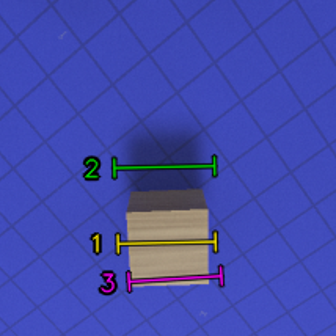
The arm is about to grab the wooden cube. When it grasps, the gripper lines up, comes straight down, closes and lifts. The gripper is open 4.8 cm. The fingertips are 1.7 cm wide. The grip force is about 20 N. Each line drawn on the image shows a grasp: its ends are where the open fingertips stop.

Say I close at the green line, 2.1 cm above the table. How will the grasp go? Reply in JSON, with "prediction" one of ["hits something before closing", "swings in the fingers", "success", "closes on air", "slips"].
{"prediction": "closes on air"}
